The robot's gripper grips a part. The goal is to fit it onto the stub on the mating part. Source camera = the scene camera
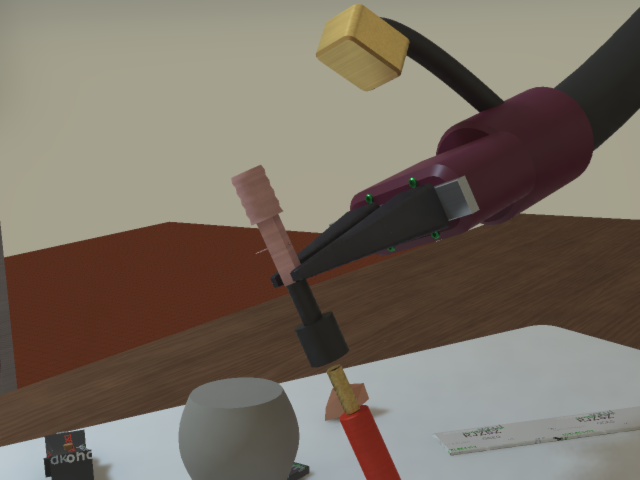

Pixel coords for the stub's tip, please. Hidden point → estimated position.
(333, 367)
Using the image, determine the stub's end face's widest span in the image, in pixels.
14 px
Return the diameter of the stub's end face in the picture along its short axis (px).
3 px
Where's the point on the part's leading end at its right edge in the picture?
(349, 349)
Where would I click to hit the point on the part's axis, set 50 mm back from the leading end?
(286, 260)
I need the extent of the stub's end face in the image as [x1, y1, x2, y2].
[327, 364, 339, 370]
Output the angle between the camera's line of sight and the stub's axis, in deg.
78°
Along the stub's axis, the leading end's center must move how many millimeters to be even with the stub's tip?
6.1 mm
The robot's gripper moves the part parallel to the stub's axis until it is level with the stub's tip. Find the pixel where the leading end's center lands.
(335, 370)
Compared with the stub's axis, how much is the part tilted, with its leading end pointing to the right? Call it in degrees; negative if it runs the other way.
0
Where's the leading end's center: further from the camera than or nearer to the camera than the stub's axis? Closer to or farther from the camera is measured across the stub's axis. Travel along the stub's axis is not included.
nearer
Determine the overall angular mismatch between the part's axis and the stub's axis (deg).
0°
